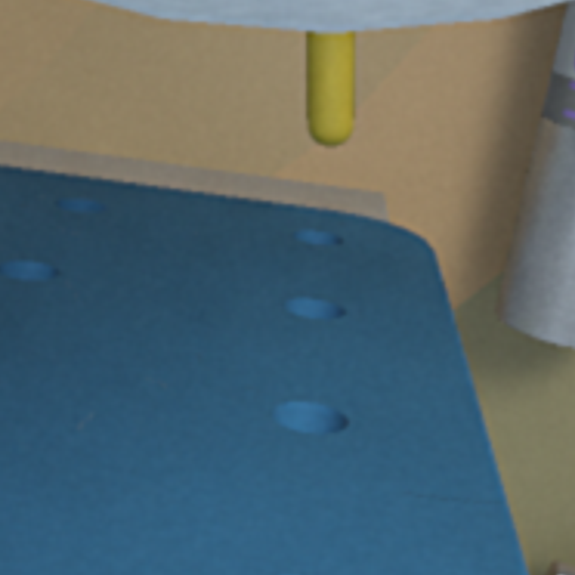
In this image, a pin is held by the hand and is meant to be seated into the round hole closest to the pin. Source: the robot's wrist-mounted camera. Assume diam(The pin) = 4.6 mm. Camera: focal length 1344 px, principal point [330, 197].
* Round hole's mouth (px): [317, 237]
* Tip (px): [330, 146]
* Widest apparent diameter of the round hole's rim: 52 px
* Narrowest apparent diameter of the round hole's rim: 13 px
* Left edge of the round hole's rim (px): [292, 234]
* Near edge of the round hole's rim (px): [316, 244]
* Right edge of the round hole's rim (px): [343, 241]
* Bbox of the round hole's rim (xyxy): [292, 230, 343, 245]
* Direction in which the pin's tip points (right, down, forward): [0.00, 0.98, 0.19]
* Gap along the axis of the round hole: 9 mm
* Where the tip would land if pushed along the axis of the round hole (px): [317, 237]
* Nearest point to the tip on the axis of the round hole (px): [330, 146]

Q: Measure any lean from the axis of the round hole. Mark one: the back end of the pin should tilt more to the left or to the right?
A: right

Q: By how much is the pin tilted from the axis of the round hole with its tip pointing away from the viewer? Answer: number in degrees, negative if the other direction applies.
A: -1
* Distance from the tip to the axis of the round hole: 0 mm
